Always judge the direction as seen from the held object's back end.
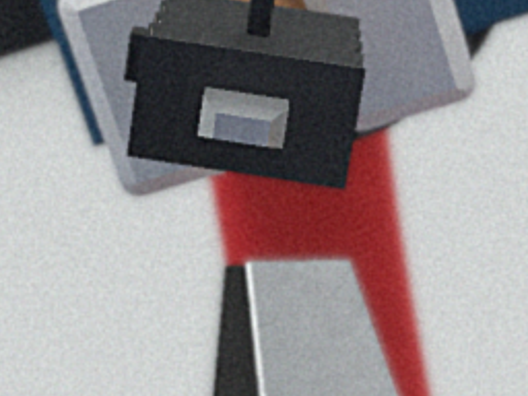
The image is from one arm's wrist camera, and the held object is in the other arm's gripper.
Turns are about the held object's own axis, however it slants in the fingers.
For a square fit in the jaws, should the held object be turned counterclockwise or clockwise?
clockwise
